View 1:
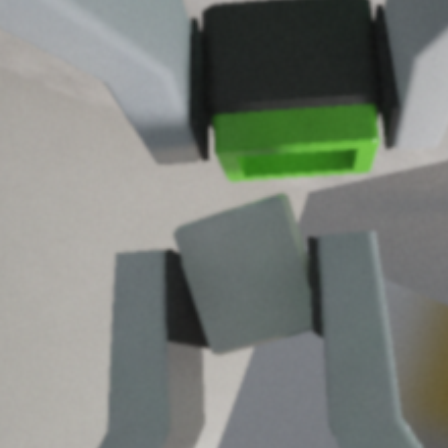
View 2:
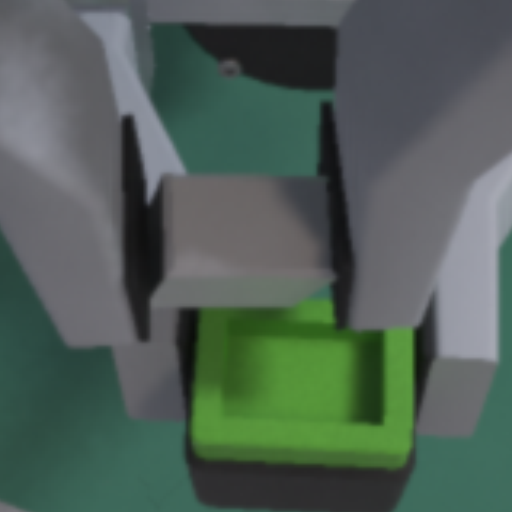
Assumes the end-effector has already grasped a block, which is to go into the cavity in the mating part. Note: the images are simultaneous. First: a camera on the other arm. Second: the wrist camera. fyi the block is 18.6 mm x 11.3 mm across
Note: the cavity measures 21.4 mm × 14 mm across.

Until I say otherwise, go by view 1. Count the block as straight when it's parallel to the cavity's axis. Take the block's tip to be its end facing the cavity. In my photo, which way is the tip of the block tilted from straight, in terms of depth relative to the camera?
Toward the camera
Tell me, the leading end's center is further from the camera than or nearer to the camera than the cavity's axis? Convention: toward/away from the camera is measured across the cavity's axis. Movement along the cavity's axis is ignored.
nearer
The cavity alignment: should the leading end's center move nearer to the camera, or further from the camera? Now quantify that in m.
0.0092 m further
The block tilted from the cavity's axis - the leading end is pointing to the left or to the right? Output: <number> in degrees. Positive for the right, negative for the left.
-15
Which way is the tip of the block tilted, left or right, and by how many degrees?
Left, 15 degrees
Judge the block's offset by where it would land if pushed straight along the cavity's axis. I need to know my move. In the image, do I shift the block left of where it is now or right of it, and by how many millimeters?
Right of it, 12.2 mm
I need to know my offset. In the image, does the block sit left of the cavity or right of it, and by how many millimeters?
Left of it, 12.2 mm
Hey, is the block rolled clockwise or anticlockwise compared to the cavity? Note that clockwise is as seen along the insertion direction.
anticlockwise
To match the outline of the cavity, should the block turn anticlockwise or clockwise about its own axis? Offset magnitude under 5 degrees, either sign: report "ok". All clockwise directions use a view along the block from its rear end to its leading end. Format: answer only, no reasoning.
clockwise
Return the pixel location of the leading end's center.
(230, 209)
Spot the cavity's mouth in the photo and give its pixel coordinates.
(298, 163)
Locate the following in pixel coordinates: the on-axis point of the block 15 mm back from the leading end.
(258, 293)
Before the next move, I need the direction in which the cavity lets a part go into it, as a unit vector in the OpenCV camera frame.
[-0.05, -0.98, 0.21]
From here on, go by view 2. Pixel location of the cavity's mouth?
(304, 370)
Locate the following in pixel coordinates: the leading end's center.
(216, 264)
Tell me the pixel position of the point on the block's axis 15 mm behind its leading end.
(238, 239)
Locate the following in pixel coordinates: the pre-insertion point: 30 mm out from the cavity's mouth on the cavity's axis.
(310, 264)
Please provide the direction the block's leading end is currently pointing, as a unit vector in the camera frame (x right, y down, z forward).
[-0.09, 0.04, 1.00]
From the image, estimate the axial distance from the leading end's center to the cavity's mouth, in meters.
0.0099
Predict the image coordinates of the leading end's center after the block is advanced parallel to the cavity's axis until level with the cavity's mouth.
(220, 298)
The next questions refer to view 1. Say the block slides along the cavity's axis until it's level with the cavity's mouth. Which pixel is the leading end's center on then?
(228, 152)
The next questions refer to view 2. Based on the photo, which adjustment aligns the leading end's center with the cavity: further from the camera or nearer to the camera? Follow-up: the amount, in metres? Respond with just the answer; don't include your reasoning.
0.0108 m nearer
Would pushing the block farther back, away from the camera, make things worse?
Yes
